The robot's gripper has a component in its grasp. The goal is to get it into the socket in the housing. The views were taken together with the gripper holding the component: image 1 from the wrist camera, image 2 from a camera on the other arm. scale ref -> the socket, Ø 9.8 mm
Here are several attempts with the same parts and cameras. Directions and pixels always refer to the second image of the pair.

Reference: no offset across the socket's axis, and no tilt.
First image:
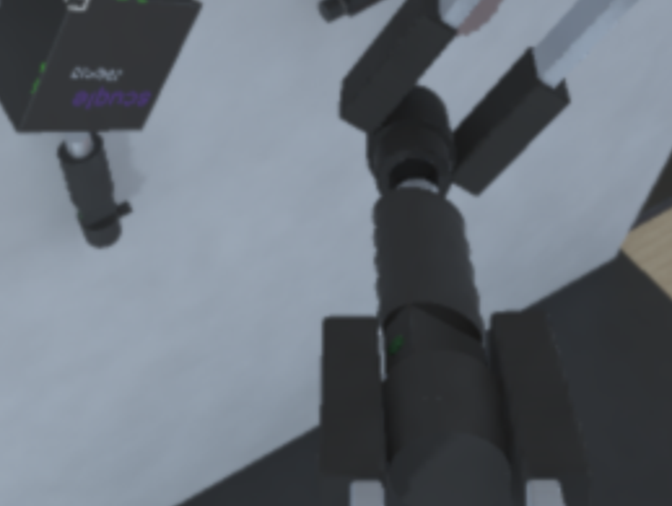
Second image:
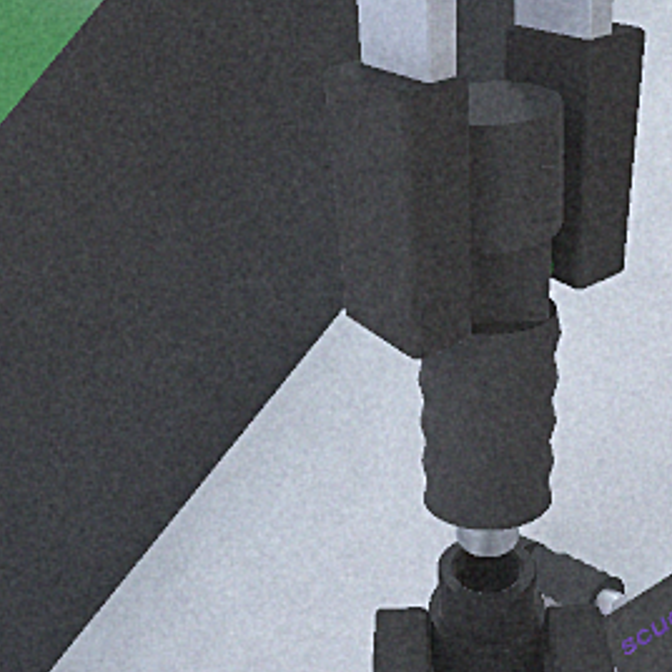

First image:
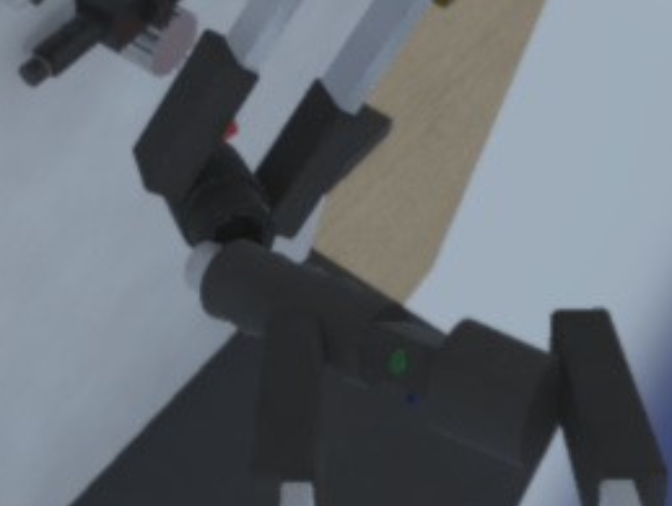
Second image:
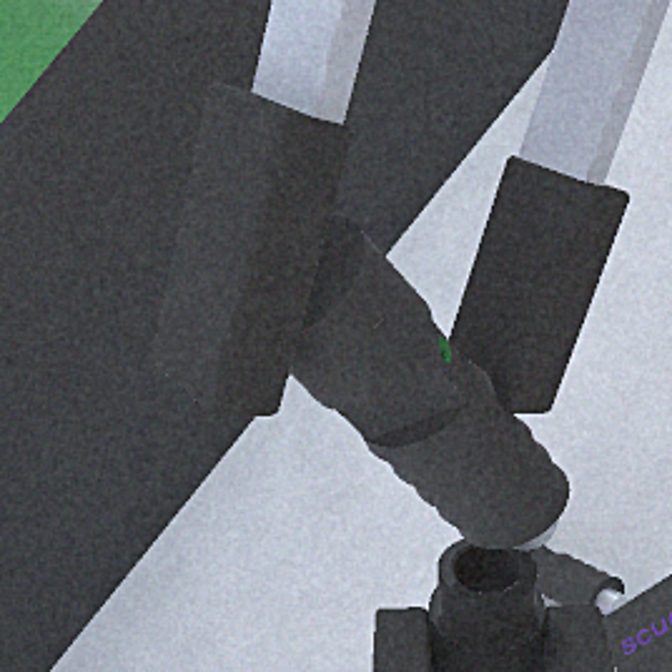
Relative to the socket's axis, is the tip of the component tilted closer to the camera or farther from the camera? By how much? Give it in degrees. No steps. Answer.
Farther, 23°
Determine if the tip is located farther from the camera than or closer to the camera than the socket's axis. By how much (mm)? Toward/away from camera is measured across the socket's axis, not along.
Farther, 5.8 mm
